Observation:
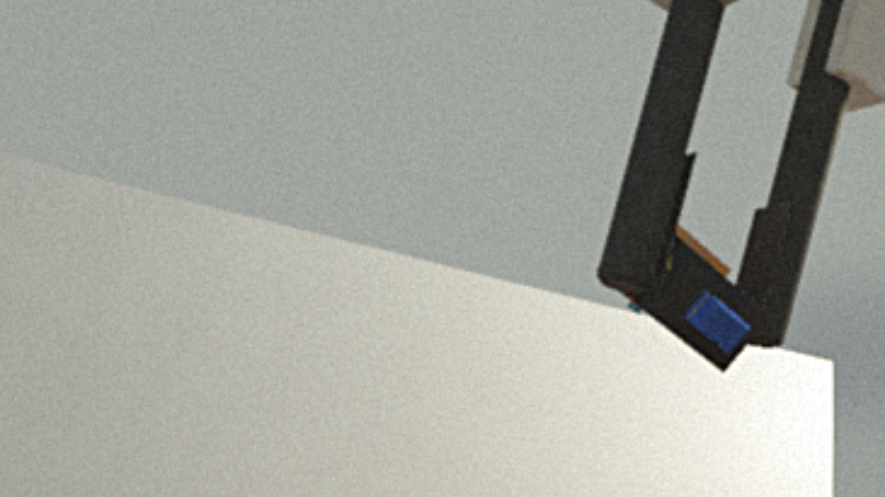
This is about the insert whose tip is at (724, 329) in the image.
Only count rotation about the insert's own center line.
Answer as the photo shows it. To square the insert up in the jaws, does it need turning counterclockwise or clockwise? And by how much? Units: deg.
14° counterclockwise
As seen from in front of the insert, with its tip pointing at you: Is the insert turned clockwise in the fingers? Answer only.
yes
